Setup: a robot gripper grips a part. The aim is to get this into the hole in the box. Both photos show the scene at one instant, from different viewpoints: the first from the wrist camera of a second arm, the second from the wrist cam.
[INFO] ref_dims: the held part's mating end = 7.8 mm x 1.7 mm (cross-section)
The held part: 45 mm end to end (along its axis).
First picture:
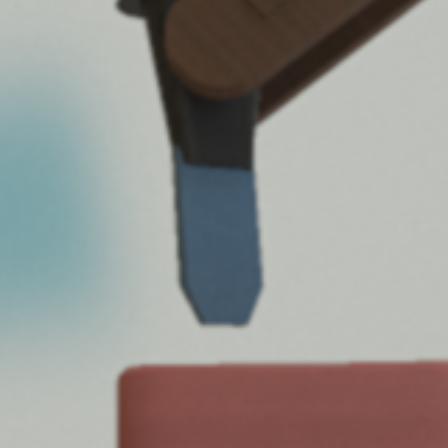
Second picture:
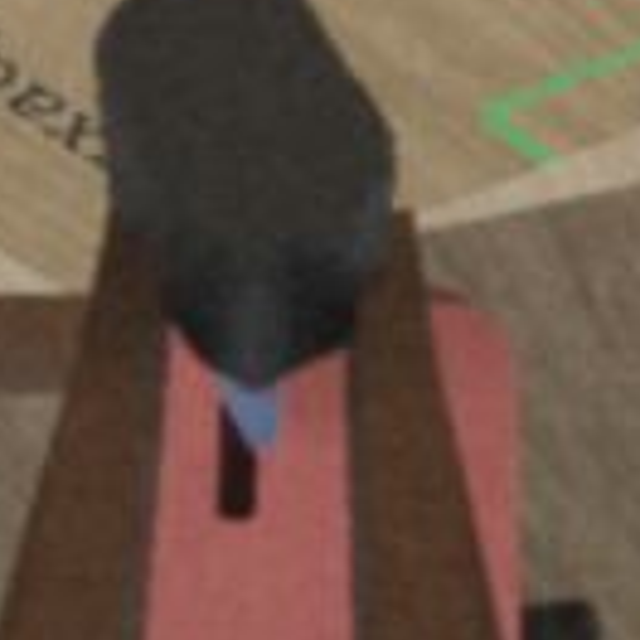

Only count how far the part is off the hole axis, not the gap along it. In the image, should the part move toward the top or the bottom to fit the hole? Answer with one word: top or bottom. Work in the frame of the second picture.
bottom

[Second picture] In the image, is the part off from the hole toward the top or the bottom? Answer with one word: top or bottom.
top

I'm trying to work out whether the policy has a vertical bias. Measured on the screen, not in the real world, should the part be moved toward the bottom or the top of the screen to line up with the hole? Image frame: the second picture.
Bottom

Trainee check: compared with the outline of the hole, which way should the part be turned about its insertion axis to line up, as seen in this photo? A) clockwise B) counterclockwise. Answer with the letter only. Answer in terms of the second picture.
A

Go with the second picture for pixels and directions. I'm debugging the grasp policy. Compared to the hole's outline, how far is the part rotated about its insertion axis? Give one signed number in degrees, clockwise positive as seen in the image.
-29°

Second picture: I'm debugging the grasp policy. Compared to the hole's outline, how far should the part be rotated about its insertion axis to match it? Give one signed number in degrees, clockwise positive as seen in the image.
29°

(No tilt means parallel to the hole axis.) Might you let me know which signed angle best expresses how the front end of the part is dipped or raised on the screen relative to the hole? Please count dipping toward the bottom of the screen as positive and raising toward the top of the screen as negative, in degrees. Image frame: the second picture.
+3°

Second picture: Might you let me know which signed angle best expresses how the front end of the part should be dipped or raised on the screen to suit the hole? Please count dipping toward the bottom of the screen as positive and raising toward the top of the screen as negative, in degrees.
-3°

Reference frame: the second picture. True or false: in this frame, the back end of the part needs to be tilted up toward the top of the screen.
False

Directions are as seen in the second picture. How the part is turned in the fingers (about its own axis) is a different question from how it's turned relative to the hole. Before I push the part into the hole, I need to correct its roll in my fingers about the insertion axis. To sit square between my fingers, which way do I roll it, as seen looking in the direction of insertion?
Clockwise
